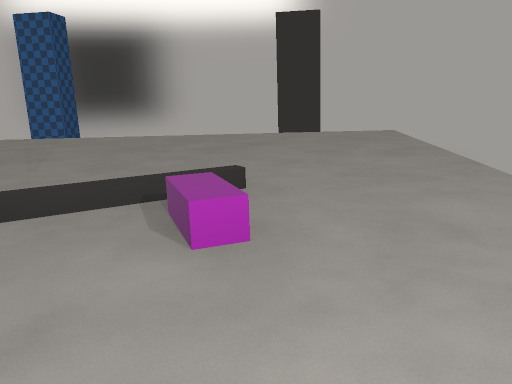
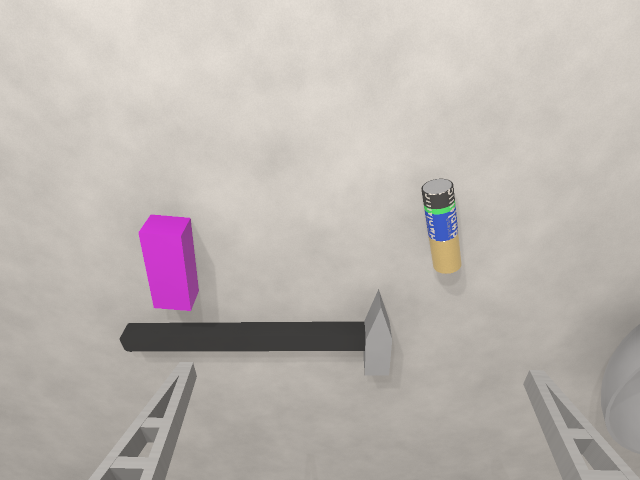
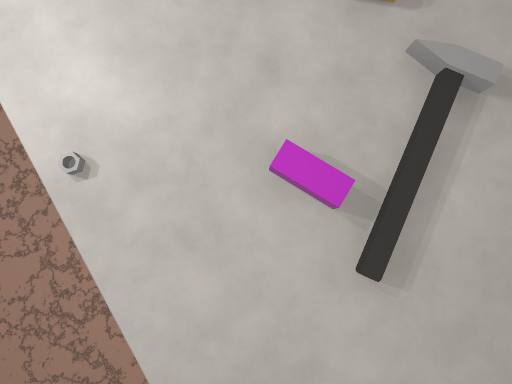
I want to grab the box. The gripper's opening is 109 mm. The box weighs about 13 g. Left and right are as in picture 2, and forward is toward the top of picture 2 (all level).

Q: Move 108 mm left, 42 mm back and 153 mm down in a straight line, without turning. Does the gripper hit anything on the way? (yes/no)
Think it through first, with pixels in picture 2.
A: Path of the gripper's tip: (359, 373) to (189, 222)
Height above the table: 176 mm to 23 mm
Nothing is in the way.
Answer: no
